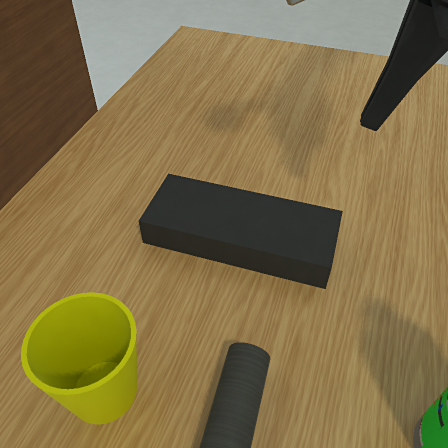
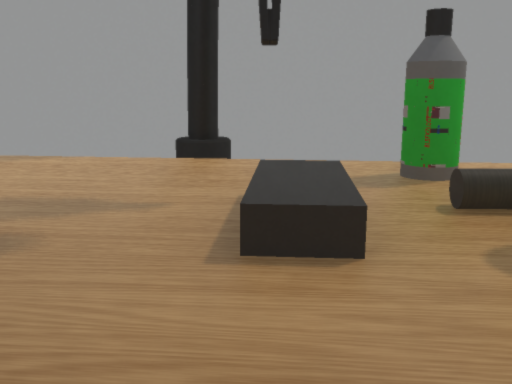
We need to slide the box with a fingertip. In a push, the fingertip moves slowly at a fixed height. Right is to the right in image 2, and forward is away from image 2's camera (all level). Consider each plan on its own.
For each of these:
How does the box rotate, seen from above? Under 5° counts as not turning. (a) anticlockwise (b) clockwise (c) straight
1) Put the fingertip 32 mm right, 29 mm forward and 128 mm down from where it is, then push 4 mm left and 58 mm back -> c
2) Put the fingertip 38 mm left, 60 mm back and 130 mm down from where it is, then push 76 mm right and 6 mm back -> b
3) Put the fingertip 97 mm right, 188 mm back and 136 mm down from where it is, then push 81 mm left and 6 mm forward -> b
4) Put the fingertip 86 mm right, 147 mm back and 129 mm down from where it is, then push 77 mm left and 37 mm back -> b
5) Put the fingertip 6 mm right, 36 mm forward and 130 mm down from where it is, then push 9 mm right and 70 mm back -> c
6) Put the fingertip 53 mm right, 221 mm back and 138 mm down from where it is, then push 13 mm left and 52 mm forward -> c
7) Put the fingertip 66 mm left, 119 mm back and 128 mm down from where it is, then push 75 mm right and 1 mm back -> a
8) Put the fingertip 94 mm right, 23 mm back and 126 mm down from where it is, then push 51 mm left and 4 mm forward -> a
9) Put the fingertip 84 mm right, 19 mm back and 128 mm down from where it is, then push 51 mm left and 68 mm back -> a
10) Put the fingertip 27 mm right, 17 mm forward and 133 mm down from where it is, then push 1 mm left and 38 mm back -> c
